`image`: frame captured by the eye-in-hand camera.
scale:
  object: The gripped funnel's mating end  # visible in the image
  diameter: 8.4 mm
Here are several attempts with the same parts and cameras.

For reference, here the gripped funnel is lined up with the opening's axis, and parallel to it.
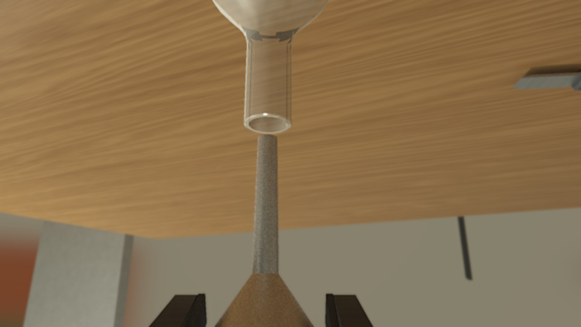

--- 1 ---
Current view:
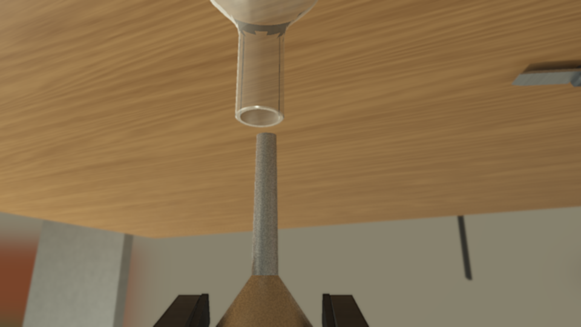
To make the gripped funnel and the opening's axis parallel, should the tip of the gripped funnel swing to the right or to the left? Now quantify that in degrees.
0 deg
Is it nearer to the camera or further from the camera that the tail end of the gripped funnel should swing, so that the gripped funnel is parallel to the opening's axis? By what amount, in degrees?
nearer, 3 deg
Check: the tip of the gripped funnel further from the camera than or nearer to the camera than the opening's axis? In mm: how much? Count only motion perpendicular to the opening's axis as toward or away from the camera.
nearer, 0.2 mm
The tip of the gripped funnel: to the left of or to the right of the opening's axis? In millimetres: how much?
right, 2.5 mm
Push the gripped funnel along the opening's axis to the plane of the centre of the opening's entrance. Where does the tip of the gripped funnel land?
(267, 117)

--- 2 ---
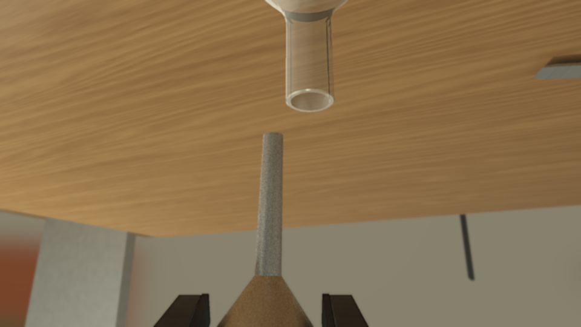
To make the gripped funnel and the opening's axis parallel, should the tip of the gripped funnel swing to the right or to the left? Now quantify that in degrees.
left, 2 deg
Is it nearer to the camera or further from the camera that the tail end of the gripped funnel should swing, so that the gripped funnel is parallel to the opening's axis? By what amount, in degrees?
nearer, 4 deg
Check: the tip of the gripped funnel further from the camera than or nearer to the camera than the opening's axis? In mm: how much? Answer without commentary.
further, 1.1 mm
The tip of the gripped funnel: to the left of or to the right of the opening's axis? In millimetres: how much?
left, 12.6 mm
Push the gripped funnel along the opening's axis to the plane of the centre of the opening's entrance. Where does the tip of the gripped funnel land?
(273, 103)

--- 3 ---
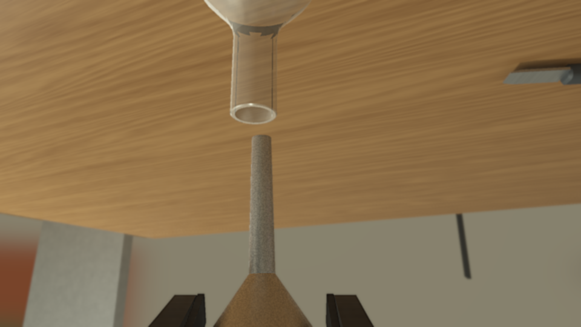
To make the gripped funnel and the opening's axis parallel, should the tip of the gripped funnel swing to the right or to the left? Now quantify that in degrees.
right, 1 deg
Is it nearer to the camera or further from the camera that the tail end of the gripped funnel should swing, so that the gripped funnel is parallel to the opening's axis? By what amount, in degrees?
0 deg
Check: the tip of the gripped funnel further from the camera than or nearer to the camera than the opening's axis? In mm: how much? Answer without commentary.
nearer, 2.3 mm
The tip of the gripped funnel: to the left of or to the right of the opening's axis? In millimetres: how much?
right, 3.0 mm
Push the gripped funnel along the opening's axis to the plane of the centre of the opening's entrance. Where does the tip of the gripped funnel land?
(262, 112)

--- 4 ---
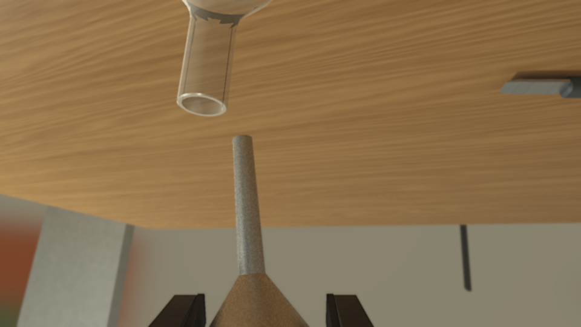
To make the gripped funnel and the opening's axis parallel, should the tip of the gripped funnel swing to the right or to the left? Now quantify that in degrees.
right, 9 deg
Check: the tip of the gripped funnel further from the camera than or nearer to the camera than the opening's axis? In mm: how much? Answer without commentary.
further, 4.3 mm
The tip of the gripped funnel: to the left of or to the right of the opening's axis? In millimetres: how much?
right, 14.8 mm
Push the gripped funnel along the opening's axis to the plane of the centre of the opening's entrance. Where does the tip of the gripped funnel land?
(244, 117)

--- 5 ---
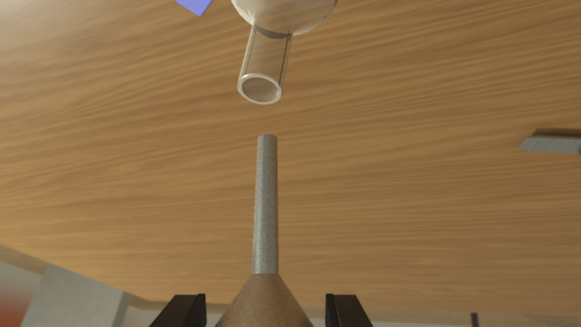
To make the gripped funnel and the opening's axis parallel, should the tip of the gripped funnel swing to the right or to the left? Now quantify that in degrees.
right, 9 deg
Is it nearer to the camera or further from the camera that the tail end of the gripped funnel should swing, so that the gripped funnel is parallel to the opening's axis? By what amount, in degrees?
nearer, 11 deg
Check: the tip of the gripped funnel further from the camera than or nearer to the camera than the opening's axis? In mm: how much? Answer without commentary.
further, 2.0 mm
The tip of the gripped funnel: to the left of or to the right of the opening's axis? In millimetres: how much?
right, 6.1 mm
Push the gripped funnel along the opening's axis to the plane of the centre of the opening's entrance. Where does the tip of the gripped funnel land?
(275, 97)

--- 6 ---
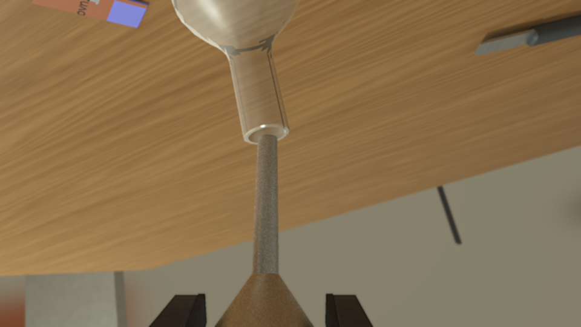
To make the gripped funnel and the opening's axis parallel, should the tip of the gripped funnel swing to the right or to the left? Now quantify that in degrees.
left, 12 deg
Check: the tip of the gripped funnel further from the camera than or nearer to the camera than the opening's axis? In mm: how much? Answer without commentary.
nearer, 3.6 mm
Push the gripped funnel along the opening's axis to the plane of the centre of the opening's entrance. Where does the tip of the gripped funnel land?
(266, 131)

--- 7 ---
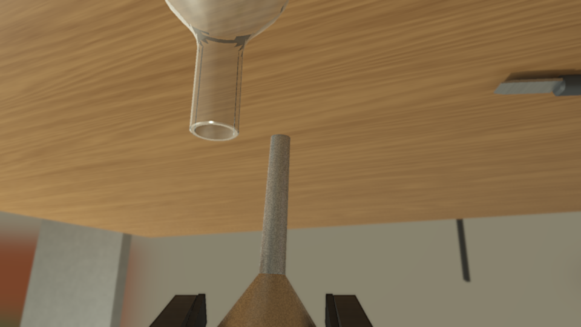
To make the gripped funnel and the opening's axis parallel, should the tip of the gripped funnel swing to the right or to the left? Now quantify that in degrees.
left, 2 deg
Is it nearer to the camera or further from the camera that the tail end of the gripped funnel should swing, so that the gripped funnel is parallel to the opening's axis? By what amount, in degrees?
nearer, 1 deg
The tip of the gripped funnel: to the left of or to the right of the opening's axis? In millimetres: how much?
right, 22.9 mm
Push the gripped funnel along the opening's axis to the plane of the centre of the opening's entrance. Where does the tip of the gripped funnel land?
(280, 134)
